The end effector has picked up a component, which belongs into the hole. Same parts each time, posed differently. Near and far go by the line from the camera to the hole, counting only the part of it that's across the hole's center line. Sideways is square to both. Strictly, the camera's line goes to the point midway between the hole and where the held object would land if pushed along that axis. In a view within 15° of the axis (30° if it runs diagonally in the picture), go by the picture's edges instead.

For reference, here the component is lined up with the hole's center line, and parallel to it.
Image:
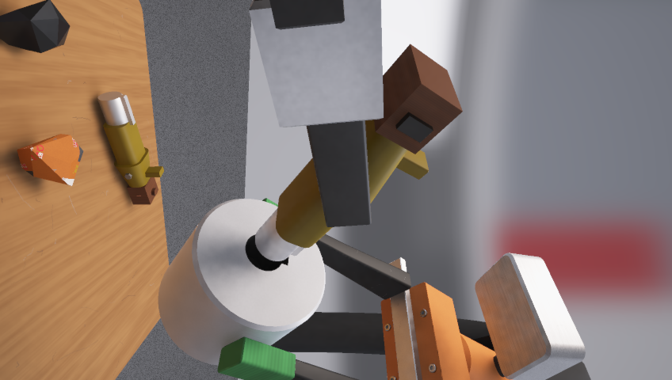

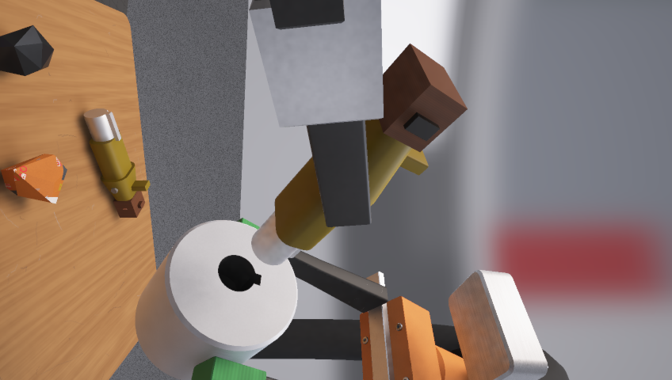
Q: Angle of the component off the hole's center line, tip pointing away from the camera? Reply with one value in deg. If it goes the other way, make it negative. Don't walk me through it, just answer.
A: -3

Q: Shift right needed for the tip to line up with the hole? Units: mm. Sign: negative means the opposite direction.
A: -2.5
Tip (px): (268, 248)
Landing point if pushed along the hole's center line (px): (242, 274)
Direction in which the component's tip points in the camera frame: [-0.59, 0.59, 0.55]

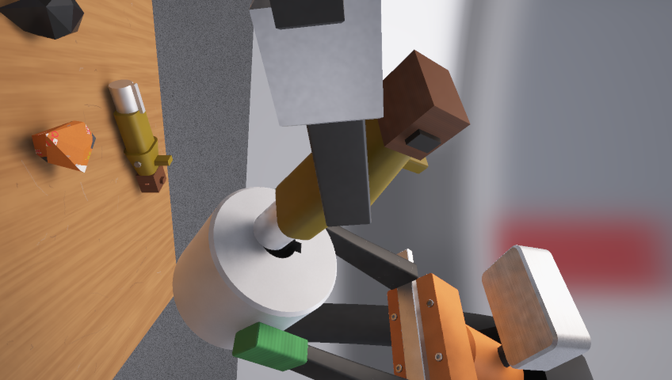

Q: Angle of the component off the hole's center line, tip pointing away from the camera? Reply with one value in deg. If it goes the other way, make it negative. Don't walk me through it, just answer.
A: +3

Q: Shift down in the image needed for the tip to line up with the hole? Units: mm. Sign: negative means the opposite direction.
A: +4.8
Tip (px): (270, 232)
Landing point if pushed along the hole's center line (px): (266, 235)
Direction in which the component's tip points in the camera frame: [-0.59, 0.48, 0.64]

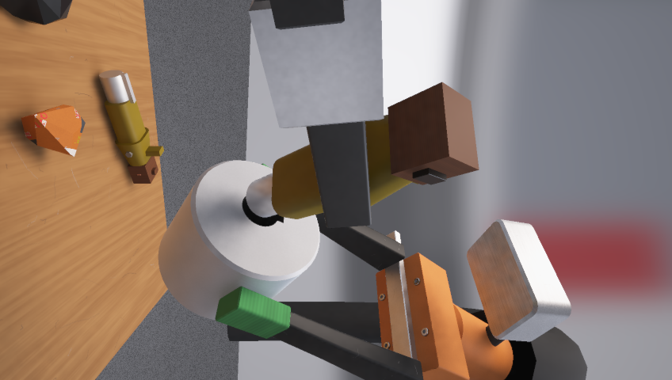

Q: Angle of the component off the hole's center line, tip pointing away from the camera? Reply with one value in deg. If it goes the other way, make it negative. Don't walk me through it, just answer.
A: +14

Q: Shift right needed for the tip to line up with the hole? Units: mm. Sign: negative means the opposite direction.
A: +2.6
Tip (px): (262, 198)
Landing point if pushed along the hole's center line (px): (255, 206)
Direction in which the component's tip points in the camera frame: [-0.68, 0.22, 0.70]

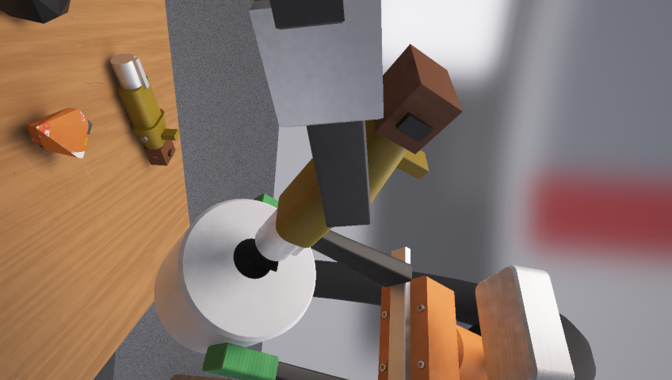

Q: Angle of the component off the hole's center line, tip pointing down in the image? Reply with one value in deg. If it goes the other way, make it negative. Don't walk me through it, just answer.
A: +11

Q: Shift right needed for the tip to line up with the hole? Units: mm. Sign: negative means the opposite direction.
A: -3.7
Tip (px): (272, 243)
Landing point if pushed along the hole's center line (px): (262, 251)
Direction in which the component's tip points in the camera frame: [-0.57, 0.56, 0.60]

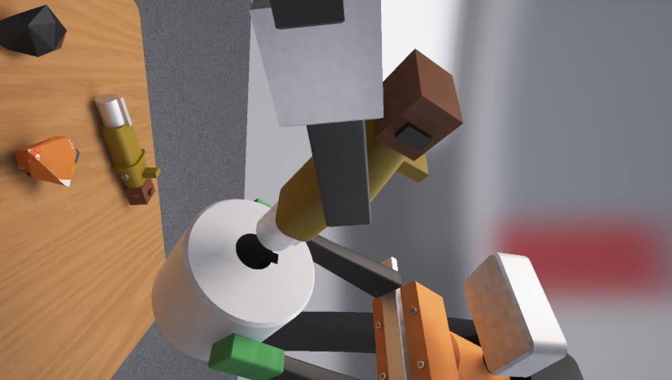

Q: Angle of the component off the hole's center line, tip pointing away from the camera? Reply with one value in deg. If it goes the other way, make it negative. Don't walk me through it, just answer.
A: +4

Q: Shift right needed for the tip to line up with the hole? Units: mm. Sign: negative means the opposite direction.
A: -0.7
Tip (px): (273, 233)
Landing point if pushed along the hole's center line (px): (258, 249)
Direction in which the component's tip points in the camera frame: [-0.57, 0.49, 0.66]

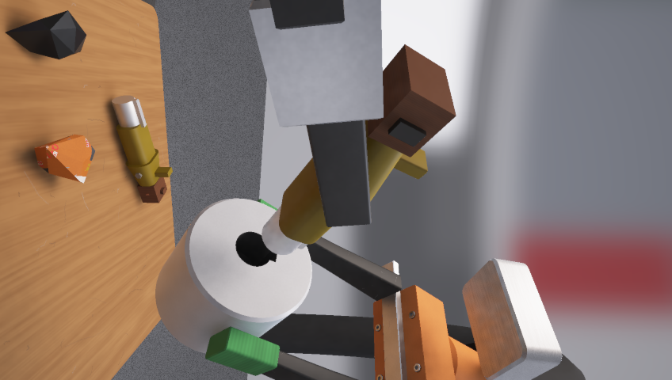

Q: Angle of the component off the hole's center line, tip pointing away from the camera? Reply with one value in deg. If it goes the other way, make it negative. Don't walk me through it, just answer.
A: +4

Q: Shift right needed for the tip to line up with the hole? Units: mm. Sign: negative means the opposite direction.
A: -5.0
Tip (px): (279, 237)
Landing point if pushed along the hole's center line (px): (260, 257)
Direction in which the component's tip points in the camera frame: [-0.52, 0.53, 0.67]

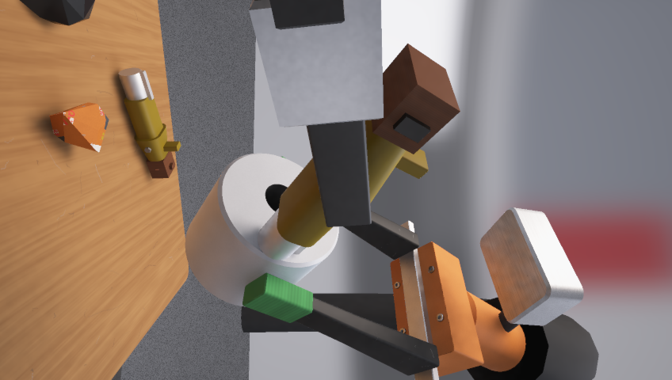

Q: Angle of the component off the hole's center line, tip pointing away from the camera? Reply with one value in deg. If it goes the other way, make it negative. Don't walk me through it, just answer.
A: 0
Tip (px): (275, 242)
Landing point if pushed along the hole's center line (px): (274, 243)
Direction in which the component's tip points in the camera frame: [-0.55, 0.56, 0.62]
